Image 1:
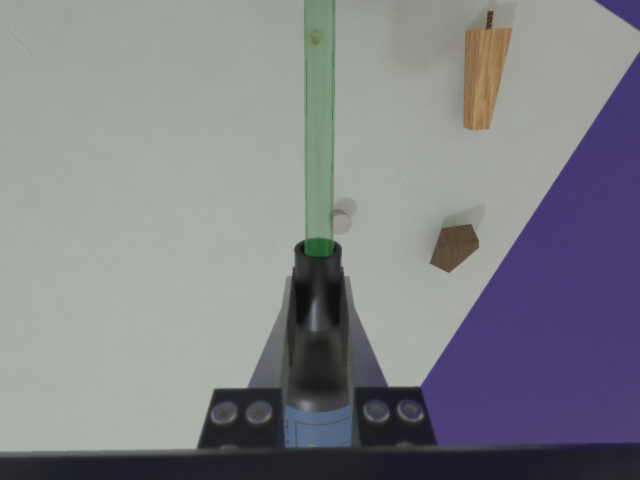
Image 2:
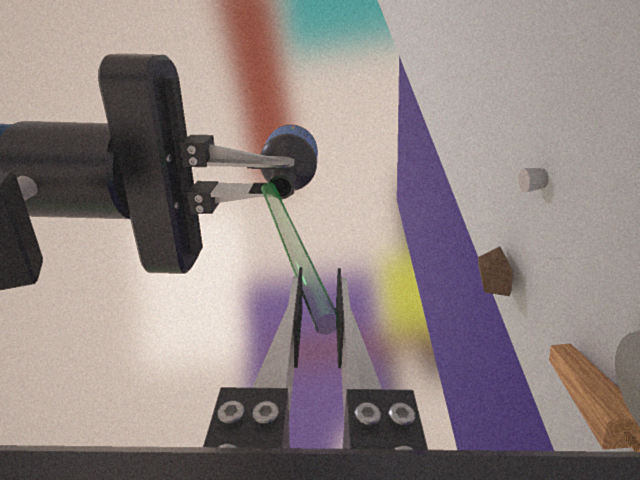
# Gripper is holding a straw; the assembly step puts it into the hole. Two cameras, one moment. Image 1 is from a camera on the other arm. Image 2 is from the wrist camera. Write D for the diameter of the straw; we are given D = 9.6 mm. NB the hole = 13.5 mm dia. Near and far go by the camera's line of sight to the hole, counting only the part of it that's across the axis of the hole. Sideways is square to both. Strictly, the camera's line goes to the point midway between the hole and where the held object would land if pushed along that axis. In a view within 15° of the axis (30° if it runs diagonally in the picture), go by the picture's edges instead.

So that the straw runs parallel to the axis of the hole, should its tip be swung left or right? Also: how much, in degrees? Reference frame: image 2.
right, 15°
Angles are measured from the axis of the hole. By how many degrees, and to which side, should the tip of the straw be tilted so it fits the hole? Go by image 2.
15° to the right
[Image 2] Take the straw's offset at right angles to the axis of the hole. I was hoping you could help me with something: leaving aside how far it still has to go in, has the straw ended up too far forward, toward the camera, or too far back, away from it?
back
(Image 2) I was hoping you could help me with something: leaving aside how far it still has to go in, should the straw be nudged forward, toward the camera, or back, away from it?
forward
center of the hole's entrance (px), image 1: (318, 248)
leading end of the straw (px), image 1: (319, 253)
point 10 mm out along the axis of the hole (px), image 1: (318, 223)
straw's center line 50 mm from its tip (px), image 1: (319, 99)
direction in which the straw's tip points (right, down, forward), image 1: [-0.01, 0.98, 0.19]
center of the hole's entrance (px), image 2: (281, 187)
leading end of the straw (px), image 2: (268, 189)
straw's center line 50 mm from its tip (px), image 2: (282, 220)
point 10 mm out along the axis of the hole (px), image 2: (279, 192)
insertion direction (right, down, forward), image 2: [-0.01, -0.46, 0.89]
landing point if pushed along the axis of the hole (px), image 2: (269, 187)
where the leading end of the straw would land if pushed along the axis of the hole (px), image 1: (319, 260)
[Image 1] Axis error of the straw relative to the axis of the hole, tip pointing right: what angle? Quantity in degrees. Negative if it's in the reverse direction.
0
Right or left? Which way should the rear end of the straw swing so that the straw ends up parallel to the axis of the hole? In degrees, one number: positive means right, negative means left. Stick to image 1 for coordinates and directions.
0
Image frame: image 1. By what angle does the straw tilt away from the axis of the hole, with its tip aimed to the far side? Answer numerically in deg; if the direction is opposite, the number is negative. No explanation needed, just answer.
-16
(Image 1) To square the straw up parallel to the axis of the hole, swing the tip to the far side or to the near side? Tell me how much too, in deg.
far side, 16°
